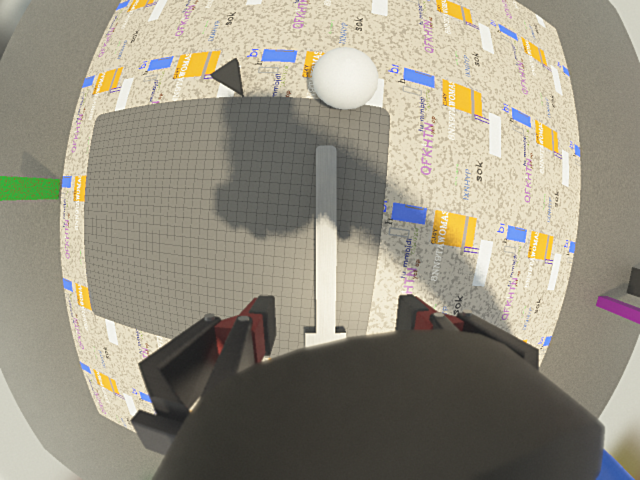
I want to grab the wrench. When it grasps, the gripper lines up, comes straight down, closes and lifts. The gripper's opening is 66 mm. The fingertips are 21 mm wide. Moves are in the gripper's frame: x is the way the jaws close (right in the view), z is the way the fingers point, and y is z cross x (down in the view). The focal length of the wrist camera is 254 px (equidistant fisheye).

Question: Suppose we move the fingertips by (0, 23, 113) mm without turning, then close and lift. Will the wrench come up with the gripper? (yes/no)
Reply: yes
